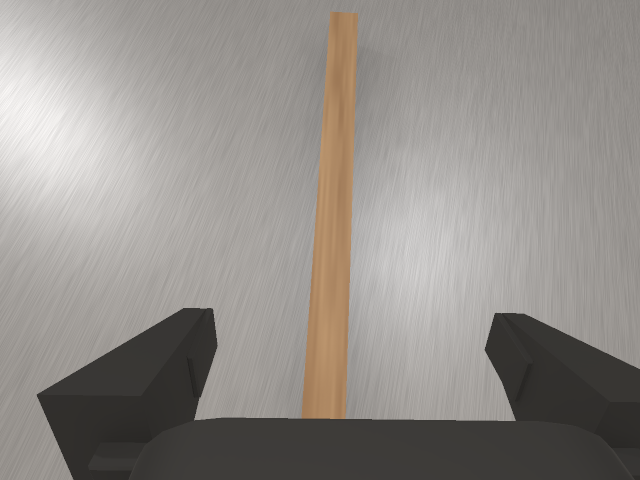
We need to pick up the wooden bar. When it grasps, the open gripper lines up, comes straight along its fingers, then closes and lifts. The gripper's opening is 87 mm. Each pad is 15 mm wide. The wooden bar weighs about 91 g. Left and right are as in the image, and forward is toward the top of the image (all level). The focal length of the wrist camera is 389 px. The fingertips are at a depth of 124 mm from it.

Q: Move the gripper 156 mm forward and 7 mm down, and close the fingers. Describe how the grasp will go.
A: The fingers miss it, and close on air.

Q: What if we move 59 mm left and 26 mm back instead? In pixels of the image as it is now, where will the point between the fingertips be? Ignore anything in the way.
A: (153, 419)

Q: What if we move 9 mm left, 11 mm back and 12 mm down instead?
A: (322, 367)

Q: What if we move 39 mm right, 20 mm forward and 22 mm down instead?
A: (444, 288)
